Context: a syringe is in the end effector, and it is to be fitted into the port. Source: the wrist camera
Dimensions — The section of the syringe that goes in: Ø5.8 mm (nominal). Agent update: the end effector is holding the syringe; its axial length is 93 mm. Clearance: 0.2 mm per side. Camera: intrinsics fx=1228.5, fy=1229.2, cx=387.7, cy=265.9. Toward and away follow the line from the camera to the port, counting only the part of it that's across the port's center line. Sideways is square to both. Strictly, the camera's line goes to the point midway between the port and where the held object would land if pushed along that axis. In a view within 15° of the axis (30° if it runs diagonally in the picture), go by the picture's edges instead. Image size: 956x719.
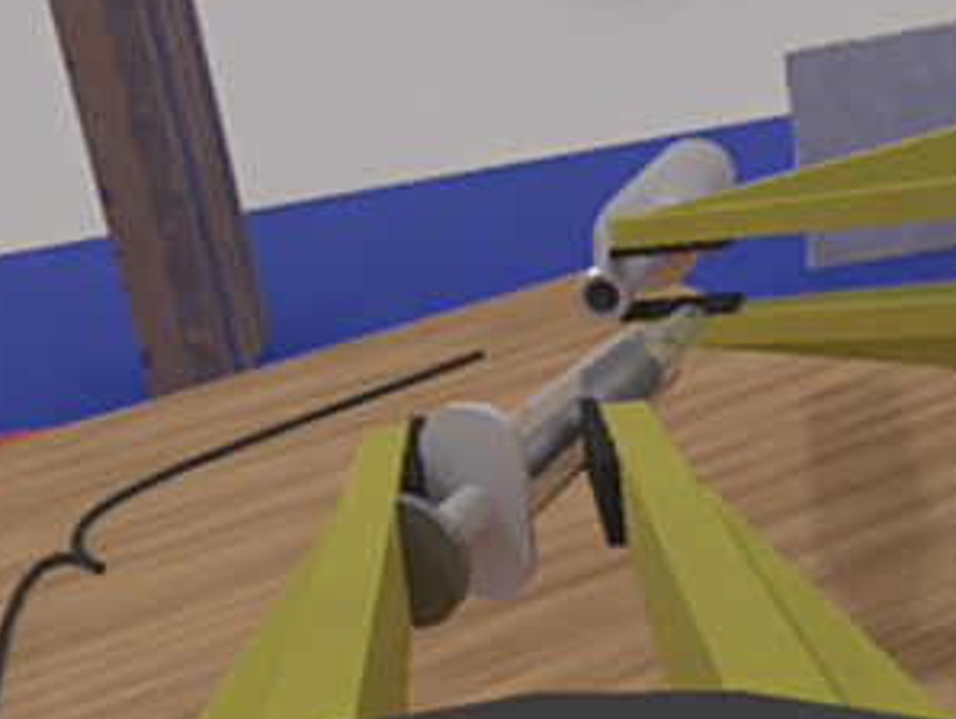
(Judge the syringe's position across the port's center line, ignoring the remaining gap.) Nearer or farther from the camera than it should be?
nearer
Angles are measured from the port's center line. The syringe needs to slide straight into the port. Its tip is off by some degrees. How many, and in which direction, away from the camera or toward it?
5 degrees, toward the camera.
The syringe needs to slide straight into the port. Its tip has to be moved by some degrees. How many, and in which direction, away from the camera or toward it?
5 degrees, away from the camera.
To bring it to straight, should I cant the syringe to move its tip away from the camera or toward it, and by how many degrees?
Tip away from the camera, 5°
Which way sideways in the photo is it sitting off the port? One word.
right
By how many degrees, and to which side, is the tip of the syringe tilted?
8° to the right
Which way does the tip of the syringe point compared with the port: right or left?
Right
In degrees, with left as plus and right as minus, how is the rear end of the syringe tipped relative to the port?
+8°
